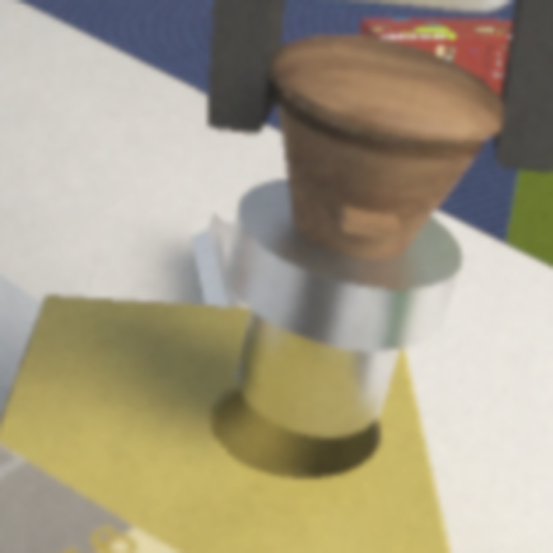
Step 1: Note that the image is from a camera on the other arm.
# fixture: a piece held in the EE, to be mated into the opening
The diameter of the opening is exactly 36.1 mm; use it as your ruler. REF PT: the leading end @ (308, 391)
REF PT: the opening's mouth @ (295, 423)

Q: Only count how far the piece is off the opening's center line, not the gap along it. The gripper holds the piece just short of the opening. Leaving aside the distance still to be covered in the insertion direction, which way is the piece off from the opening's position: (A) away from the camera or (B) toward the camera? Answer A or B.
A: B
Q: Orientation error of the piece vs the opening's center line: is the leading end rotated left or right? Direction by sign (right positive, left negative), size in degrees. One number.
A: -7
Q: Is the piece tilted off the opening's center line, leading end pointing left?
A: Yes
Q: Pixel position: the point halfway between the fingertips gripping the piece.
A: (379, 137)
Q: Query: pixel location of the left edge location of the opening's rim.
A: (214, 413)
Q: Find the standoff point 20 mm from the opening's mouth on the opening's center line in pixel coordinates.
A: (303, 345)
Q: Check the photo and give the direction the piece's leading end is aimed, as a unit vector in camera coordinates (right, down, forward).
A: [-0.19, 0.90, 0.40]
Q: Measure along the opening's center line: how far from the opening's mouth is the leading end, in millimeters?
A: 10.9 mm
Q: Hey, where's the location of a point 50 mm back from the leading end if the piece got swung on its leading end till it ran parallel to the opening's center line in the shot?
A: (331, 175)
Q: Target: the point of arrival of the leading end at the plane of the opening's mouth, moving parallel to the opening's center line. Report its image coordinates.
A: (303, 433)
